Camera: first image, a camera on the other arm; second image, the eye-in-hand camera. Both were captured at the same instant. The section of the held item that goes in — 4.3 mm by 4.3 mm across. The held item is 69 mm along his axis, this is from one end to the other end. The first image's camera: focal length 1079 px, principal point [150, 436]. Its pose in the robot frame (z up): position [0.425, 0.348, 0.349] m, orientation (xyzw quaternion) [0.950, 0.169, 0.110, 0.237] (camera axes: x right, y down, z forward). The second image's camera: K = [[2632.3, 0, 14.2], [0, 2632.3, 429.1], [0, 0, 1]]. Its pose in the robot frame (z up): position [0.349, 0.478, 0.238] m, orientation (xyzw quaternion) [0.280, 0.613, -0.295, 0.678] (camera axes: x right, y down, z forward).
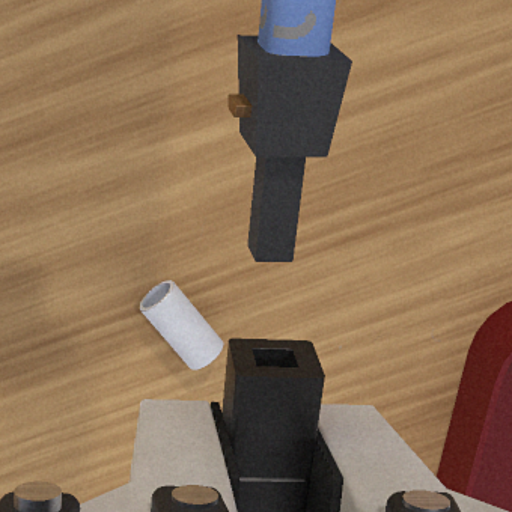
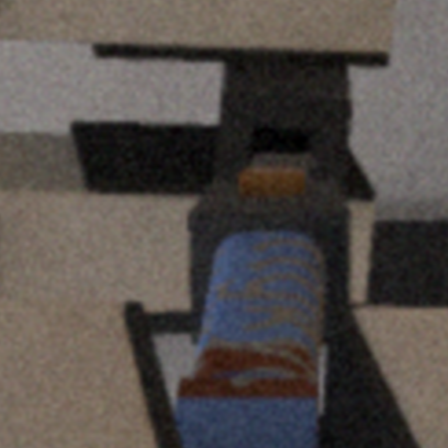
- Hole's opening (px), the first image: [275, 357]
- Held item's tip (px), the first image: [269, 254]
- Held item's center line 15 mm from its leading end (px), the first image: [284, 120]
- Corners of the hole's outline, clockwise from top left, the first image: [252, 348], [292, 349], [299, 367], [257, 366]
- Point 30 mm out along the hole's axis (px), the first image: [305, 97]
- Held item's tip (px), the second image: [282, 181]
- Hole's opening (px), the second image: [281, 158]
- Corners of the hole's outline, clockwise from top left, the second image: [253, 126], [315, 130], [309, 190], [248, 185]
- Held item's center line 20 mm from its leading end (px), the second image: [271, 268]
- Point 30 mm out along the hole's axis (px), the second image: [282, 283]
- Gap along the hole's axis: 12.7 mm
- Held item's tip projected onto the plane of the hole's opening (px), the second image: [282, 134]
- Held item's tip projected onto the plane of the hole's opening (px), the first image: [258, 357]
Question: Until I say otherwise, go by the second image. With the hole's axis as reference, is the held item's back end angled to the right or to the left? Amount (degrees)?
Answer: 2° left
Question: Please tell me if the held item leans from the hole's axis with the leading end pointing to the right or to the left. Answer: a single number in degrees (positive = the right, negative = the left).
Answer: 2
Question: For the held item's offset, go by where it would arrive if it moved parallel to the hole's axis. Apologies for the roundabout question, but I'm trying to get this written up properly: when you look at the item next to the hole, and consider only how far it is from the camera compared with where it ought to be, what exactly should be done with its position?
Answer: Move it farther from the camera
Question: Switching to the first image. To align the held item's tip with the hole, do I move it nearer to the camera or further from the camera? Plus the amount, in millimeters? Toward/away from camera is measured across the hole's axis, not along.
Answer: 0.5 mm further
